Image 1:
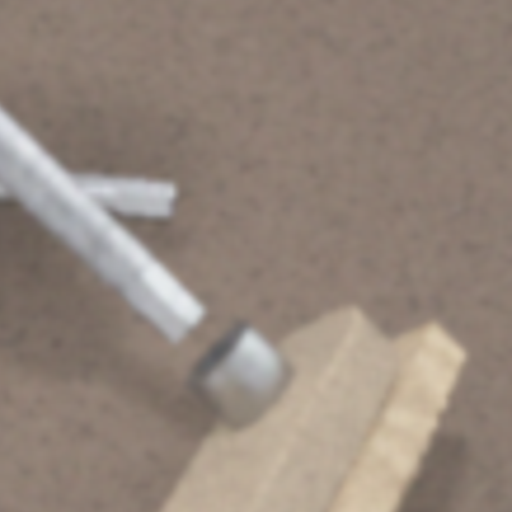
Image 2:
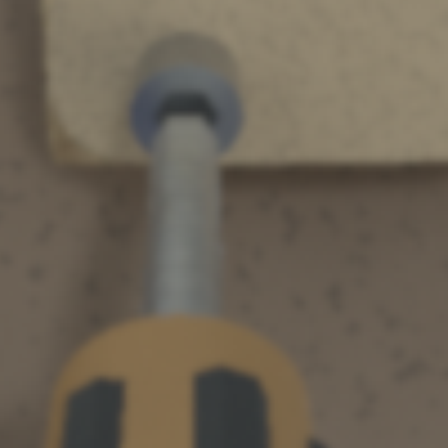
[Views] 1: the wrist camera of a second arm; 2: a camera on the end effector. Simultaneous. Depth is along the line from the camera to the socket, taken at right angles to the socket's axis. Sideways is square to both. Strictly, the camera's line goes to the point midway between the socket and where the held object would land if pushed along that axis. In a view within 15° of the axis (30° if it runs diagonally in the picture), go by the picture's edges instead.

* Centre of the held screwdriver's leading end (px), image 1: (187, 327)
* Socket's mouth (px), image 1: (215, 355)
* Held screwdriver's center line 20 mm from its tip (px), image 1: (80, 224)
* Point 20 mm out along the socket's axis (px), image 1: (110, 253)
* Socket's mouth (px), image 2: (186, 116)
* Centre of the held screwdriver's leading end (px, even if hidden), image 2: (185, 140)
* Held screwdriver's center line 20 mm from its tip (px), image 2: (183, 241)
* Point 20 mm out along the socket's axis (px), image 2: (184, 211)
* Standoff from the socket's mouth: 5.5 mm
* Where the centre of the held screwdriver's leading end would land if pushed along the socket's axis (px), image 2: (185, 117)
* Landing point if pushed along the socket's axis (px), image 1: (215, 354)

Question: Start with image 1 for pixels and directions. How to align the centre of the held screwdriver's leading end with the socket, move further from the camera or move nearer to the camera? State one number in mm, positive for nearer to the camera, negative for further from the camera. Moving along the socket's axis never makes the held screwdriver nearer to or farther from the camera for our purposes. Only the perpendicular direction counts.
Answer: 0.1

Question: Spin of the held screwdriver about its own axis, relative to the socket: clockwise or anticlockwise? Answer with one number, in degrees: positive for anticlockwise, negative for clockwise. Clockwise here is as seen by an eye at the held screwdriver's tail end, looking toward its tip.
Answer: 0

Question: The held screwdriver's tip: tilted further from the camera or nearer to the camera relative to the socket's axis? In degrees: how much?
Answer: 0 degrees

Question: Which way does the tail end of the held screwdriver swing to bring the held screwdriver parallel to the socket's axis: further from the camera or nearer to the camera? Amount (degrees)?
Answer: 0 degrees
